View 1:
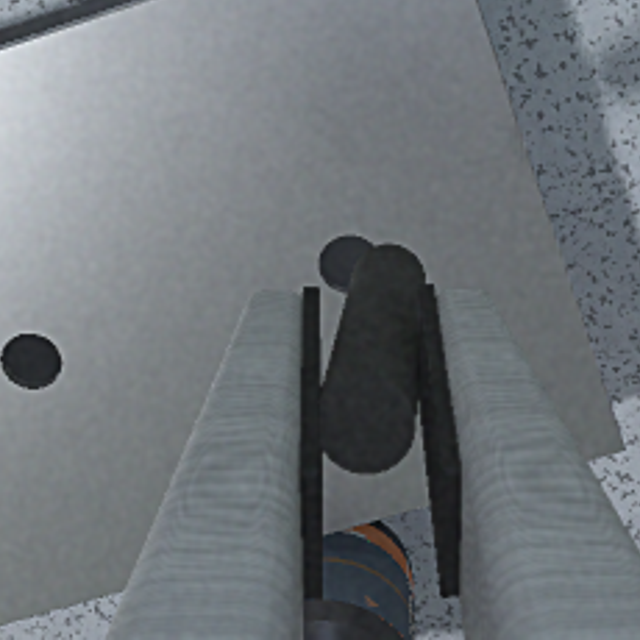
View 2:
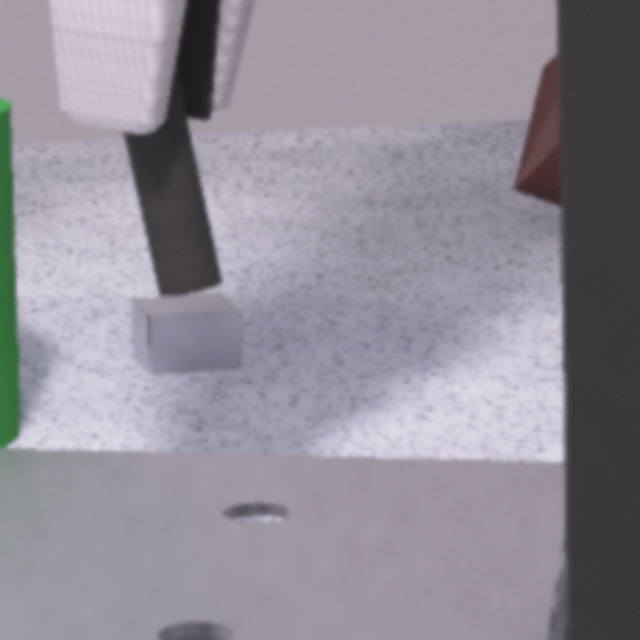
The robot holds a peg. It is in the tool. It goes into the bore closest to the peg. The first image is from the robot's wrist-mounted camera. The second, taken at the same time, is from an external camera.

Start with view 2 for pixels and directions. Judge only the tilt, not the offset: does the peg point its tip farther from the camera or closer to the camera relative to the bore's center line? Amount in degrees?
Closer, 2°
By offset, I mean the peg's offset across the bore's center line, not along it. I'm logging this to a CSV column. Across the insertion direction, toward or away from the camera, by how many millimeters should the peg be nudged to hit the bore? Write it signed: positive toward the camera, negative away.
11.8
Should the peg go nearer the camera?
Yes
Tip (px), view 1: [389, 280]
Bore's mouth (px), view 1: [350, 264]
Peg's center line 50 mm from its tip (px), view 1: [365, 417]
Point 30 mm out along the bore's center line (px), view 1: [348, 356]
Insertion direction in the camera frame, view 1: [0.04, -0.23, 0.97]
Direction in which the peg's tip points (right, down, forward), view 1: [0.10, -0.05, 0.99]
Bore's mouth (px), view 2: [257, 512]
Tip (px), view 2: [190, 287]
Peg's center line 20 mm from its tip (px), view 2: [164, 166]
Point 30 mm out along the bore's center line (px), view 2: [253, 325]
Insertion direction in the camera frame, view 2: [0.02, 0.99, 0.16]
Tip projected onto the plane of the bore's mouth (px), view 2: [195, 492]
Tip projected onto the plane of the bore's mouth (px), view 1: [385, 186]
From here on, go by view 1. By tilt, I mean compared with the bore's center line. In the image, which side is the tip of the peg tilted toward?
Right
